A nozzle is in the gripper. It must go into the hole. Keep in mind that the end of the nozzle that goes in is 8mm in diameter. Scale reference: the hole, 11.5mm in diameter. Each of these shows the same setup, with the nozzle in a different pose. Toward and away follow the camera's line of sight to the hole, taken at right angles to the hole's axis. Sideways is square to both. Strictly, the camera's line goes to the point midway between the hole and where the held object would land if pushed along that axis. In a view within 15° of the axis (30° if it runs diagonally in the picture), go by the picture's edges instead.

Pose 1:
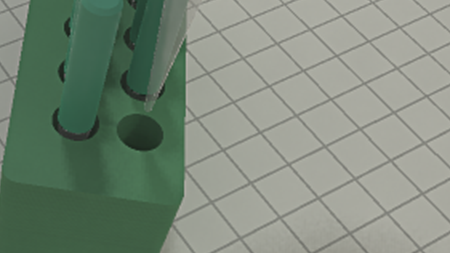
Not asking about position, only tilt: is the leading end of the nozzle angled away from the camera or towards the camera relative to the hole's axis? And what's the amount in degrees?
0 degrees
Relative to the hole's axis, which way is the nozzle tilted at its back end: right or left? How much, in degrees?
0 degrees
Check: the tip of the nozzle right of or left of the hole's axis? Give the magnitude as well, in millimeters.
0.0 mm
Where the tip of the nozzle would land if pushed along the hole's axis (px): (140, 132)

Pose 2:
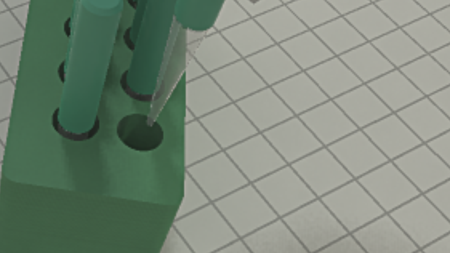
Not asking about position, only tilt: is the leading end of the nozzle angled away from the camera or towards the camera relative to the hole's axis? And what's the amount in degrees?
Away, 5 degrees
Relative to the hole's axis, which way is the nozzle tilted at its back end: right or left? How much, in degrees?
Right, 3 degrees
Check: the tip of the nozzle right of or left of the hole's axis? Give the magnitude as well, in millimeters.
Right, 1.5 mm
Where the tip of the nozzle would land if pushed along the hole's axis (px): (149, 123)

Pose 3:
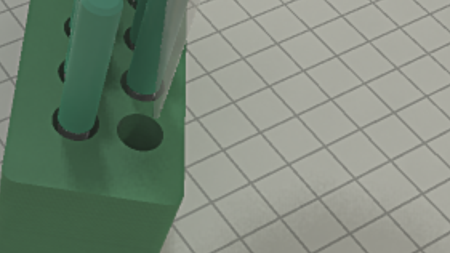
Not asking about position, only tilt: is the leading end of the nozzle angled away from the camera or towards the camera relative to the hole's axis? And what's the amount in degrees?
Towards, 9 degrees
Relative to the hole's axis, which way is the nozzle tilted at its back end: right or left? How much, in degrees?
Left, 4 degrees
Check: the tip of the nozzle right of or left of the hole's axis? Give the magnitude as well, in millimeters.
Right, 2.3 mm
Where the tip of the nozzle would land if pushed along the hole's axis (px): (150, 130)

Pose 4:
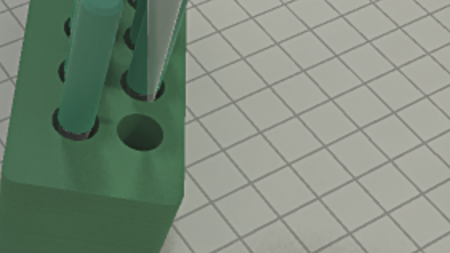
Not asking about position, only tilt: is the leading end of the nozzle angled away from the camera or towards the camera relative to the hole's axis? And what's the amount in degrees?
Away, 5 degrees
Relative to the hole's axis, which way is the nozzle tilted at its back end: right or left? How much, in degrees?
Left, 6 degrees
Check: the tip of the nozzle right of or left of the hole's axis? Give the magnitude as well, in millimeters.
Left, 0.1 mm
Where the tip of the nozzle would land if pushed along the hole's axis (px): (140, 132)

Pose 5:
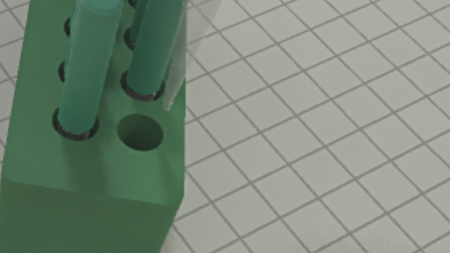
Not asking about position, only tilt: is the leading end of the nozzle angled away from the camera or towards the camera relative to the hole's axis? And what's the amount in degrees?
Away, 2 degrees
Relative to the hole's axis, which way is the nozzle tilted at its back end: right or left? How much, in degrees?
0 degrees
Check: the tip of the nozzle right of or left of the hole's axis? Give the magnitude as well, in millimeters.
Right, 3.9 mm
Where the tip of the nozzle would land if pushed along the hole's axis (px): (155, 137)

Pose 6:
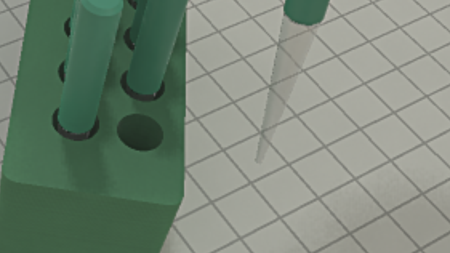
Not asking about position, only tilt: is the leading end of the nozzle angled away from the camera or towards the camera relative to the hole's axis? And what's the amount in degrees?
Towards, 12 degrees
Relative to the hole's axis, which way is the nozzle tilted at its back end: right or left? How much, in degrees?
Left, 8 degrees
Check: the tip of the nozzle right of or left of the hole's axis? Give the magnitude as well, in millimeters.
Right, 29.0 mm
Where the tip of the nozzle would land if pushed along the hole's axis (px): (256, 165)

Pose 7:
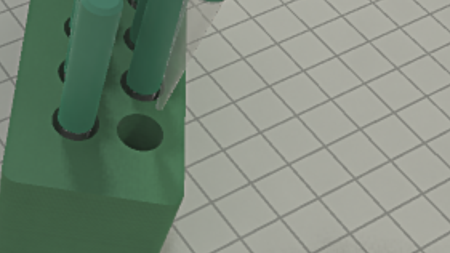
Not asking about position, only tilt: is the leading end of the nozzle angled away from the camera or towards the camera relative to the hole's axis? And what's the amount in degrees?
Away, 4 degrees
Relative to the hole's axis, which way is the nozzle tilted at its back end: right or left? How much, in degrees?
Right, 2 degrees
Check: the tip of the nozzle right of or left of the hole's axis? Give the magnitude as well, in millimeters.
Right, 2.4 mm
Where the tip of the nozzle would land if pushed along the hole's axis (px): (150, 134)

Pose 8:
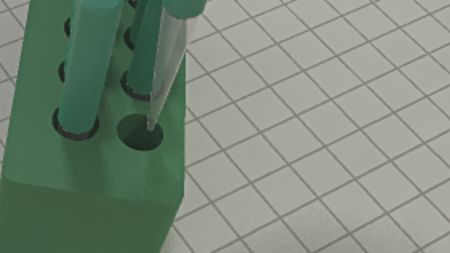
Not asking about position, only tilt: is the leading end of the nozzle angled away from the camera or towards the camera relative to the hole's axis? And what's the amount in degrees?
Away, 1 degree
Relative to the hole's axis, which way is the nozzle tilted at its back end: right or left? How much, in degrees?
Left, 2 degrees
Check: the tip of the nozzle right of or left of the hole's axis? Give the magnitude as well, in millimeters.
Right, 2.0 mm
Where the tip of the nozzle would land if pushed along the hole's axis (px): (148, 134)
